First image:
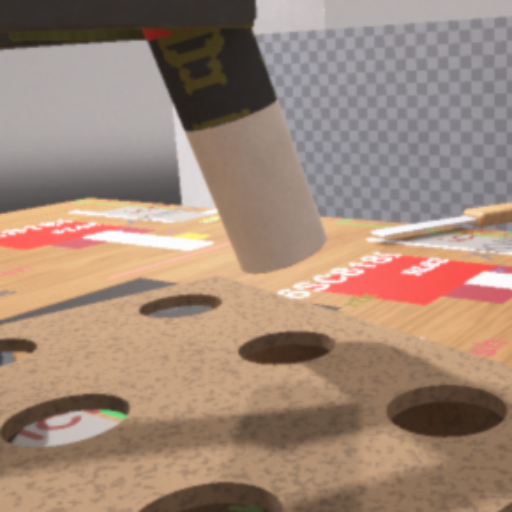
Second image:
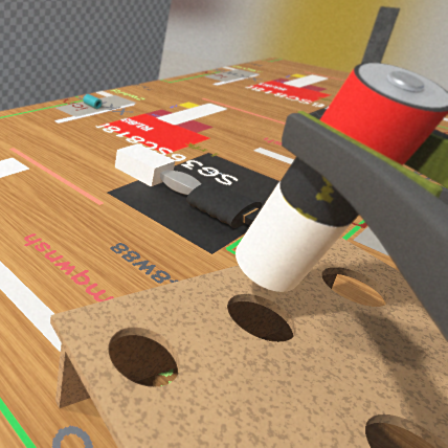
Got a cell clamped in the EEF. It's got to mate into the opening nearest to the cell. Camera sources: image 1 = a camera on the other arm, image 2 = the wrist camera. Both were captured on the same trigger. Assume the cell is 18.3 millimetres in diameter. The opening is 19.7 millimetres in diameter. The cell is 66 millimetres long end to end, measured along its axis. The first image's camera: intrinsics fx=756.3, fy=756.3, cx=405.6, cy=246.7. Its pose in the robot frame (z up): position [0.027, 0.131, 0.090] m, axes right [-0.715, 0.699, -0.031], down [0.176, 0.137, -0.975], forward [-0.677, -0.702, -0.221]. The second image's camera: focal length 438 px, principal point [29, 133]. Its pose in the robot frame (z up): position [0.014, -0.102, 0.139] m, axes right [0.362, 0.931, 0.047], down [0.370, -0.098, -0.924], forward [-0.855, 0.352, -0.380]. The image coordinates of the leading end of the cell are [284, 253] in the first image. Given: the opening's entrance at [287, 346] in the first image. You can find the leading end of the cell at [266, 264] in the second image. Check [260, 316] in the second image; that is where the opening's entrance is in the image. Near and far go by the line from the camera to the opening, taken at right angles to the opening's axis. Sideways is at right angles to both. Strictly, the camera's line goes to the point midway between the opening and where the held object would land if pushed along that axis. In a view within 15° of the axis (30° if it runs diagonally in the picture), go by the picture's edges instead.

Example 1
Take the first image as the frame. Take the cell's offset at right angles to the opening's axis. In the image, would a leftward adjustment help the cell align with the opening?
Yes

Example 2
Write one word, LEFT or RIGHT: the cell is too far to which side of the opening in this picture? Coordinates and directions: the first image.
RIGHT

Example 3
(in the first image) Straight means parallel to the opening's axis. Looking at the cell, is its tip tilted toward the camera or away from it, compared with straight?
away

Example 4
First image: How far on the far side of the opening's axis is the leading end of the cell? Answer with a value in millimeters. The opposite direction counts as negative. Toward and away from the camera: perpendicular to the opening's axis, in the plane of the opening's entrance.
+3

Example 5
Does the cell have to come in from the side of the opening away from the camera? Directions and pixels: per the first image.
Yes

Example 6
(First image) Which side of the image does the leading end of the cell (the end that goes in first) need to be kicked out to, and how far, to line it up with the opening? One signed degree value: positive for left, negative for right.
16°

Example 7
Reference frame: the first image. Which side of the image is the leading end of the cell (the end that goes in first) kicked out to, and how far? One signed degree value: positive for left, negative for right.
-16°
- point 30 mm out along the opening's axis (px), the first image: [277, 201]
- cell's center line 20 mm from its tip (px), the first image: [249, 161]
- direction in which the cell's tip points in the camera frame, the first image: [0.28, 0.89, 0.37]
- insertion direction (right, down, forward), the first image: [0.03, 0.97, 0.22]
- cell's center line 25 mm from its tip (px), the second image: [307, 210]
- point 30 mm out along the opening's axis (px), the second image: [286, 237]
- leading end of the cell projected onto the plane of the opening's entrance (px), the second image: [251, 313]
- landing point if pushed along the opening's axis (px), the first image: [290, 342]

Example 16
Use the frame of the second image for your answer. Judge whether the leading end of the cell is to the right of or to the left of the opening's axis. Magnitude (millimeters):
3 mm left
